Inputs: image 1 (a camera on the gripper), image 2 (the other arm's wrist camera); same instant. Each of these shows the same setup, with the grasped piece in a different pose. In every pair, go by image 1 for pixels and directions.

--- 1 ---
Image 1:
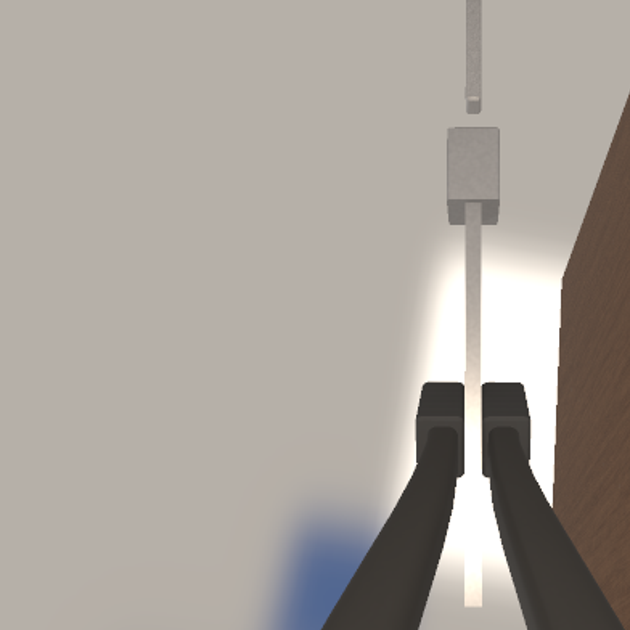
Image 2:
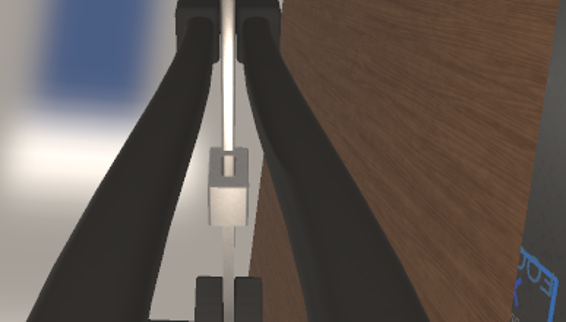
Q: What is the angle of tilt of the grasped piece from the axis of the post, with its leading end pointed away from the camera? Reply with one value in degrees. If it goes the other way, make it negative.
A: 0
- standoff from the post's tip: 7.3 mm

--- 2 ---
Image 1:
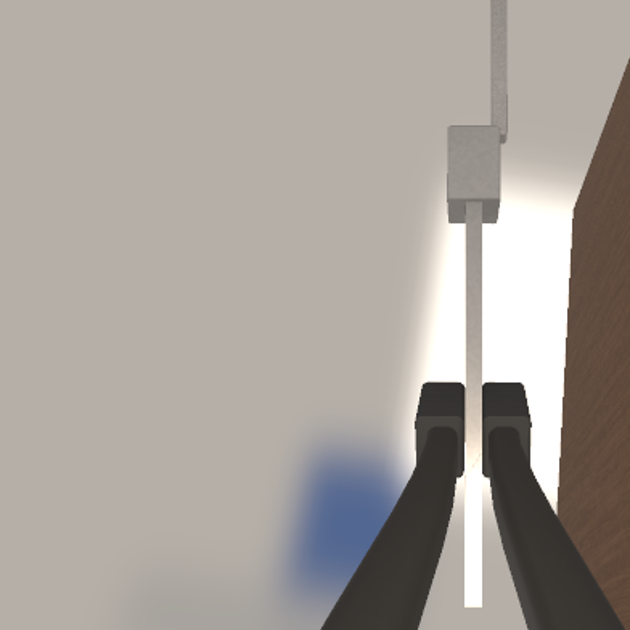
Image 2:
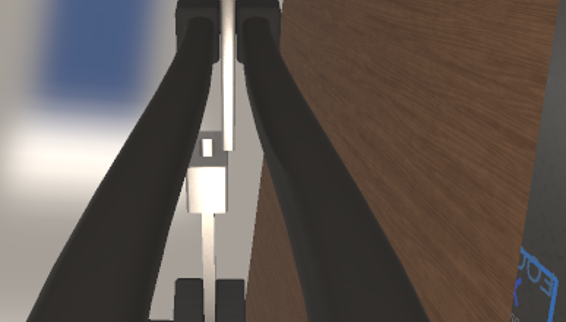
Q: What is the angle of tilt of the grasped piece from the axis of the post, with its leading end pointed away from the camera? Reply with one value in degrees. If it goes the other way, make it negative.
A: 5
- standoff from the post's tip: 0.7 mm

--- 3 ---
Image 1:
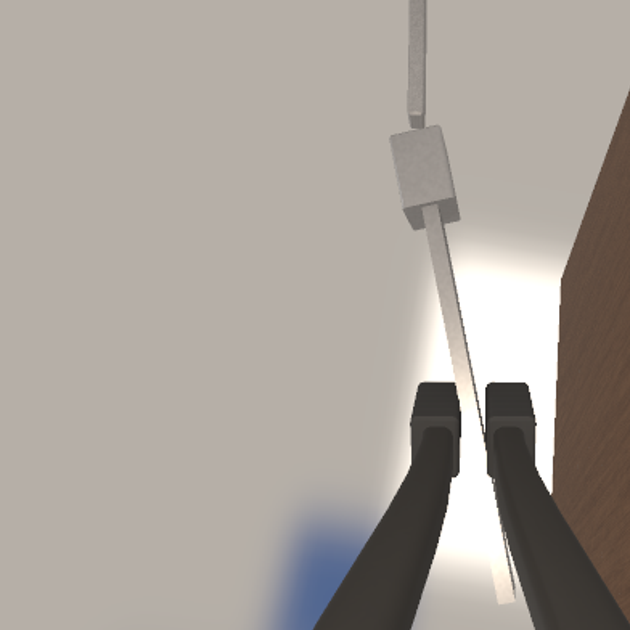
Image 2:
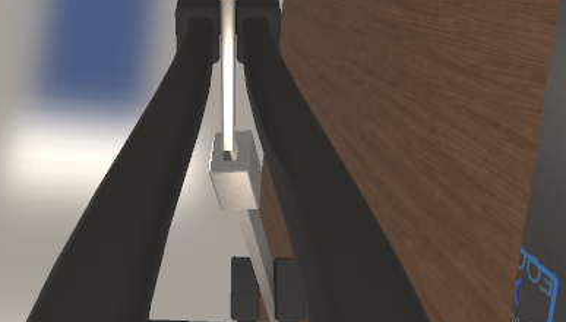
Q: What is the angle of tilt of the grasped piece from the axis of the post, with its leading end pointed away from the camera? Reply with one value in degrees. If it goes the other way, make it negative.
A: -1
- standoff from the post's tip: 3.7 mm
